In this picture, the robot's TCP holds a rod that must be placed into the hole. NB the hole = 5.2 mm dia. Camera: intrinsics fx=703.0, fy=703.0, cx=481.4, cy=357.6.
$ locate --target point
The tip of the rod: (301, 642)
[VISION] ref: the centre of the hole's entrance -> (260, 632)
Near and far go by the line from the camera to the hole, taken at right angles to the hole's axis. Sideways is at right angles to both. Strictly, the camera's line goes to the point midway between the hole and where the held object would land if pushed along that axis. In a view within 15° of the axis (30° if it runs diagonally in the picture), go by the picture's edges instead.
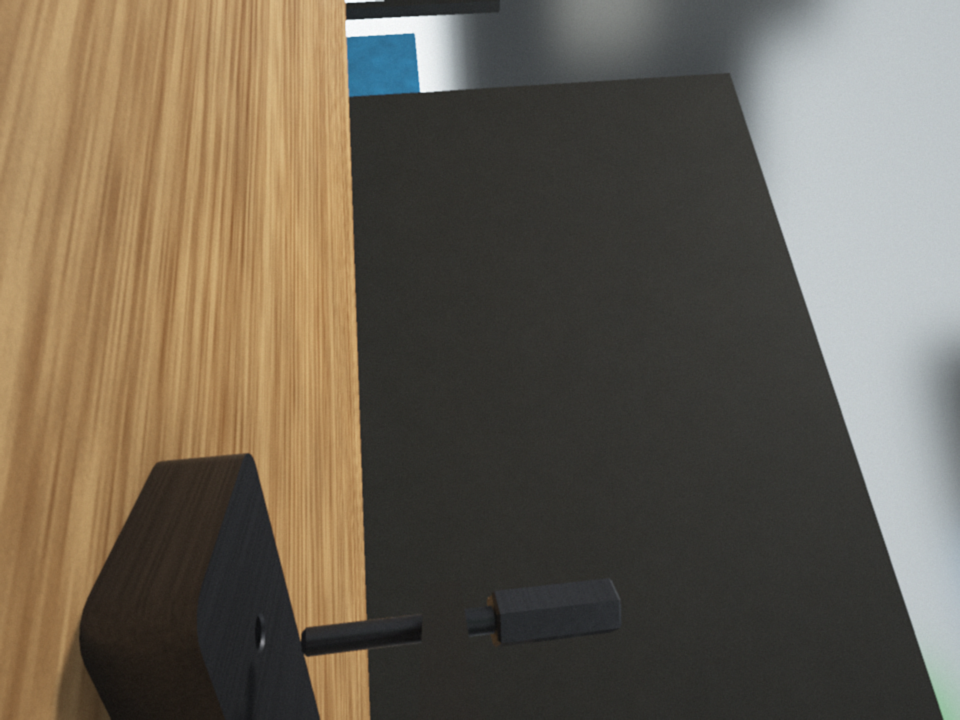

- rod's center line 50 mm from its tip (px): (602, 606)
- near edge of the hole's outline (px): (255, 633)
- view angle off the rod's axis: 87°
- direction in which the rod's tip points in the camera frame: [-0.98, 0.04, -0.21]
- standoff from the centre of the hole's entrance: 7.2 mm
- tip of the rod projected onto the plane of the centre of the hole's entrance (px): (255, 647)
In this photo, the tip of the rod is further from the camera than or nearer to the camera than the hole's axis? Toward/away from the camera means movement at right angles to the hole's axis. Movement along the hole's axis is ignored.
nearer
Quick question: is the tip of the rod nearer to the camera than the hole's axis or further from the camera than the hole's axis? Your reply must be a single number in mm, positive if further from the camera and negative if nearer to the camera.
-2.9
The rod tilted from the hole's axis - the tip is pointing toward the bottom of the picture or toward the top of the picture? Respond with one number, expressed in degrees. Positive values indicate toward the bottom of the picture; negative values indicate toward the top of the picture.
1
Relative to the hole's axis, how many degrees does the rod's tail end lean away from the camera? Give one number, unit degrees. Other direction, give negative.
9
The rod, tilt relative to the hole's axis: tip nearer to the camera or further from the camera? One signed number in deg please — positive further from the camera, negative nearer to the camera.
-9
